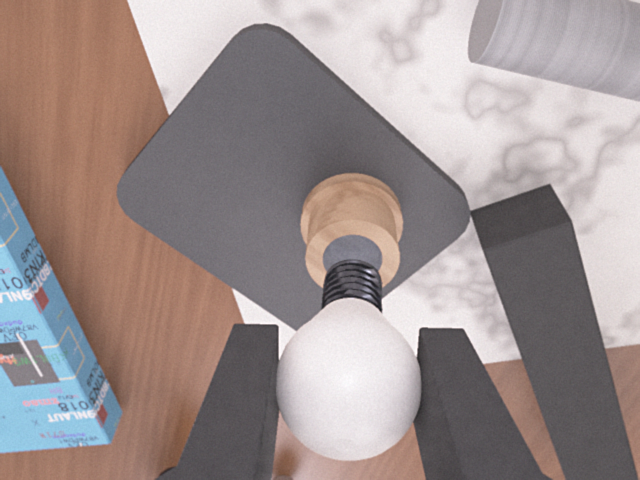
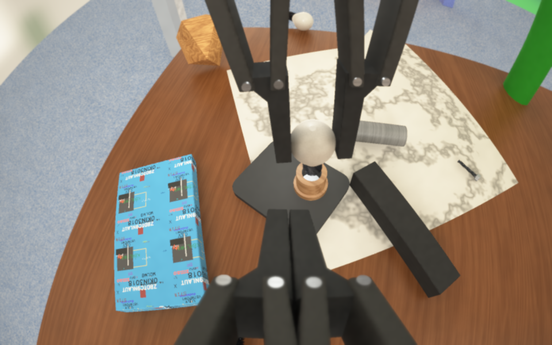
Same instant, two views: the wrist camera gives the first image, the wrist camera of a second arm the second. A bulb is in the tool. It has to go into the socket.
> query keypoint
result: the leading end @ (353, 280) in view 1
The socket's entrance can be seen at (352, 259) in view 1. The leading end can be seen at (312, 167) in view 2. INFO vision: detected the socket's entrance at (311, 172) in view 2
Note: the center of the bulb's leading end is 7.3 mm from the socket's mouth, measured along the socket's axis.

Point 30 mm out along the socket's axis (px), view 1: (354, 345)
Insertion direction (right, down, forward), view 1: [0.03, -0.56, 0.83]
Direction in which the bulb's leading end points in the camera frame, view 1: [0.07, -0.59, 0.80]
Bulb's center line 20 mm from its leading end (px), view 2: (312, 152)
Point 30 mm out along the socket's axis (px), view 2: (313, 147)
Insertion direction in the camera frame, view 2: [0.07, 0.53, 0.85]
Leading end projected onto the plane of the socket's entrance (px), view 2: (311, 173)
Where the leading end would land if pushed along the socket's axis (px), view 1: (352, 262)

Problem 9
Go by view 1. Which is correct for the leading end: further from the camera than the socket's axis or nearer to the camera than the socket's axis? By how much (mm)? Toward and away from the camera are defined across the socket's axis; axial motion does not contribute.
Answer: 1 mm further

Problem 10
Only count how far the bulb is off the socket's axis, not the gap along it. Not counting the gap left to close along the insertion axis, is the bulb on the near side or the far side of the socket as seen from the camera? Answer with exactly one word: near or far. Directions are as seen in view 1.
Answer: far

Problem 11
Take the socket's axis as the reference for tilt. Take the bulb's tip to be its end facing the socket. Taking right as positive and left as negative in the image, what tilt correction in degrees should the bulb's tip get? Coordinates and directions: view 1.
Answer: -3°

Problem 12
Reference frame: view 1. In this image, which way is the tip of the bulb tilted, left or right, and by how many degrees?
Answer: Right, 3 degrees

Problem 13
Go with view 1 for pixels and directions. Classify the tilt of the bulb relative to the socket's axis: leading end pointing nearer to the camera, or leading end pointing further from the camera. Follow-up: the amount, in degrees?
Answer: 3° nearer
